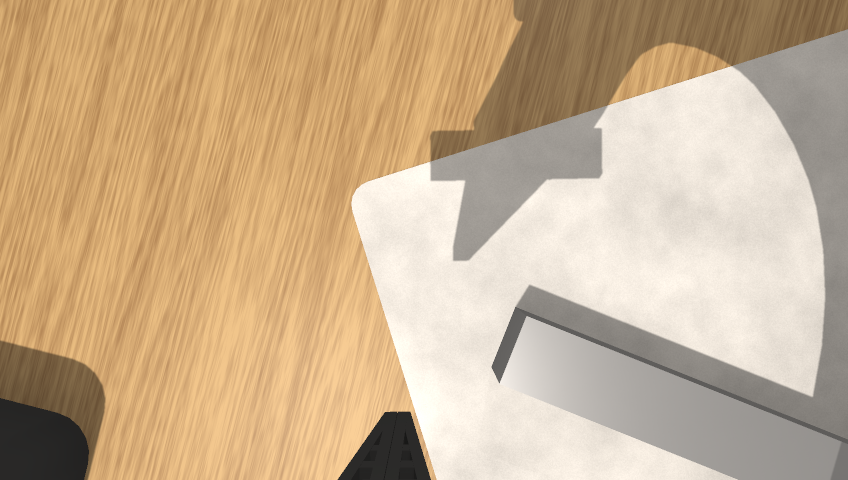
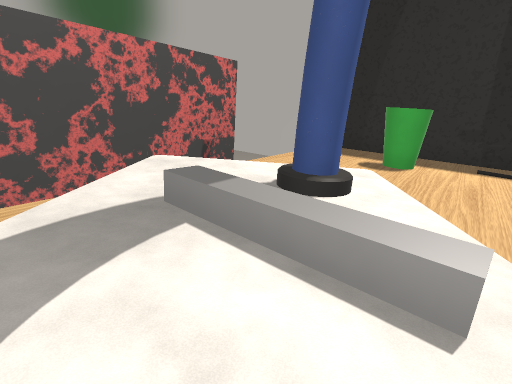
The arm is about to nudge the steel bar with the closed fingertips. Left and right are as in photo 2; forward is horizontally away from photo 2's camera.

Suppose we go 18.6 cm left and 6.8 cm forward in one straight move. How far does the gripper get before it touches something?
All the way
